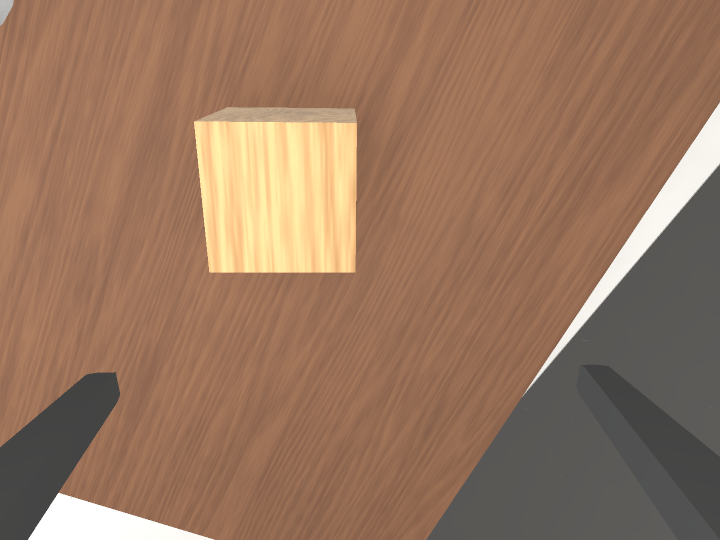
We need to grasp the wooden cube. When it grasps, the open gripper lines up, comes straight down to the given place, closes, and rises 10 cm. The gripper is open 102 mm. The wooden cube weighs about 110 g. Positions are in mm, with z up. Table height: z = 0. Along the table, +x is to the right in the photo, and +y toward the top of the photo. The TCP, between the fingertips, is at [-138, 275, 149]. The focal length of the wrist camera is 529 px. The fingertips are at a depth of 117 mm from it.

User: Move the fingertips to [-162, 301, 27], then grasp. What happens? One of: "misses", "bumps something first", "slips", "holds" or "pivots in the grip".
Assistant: holds
